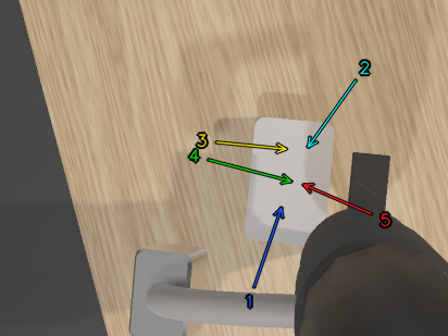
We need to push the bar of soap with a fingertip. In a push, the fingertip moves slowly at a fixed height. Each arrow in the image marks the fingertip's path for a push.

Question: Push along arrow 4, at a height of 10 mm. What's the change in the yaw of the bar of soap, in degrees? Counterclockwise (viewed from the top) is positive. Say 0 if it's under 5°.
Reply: 0
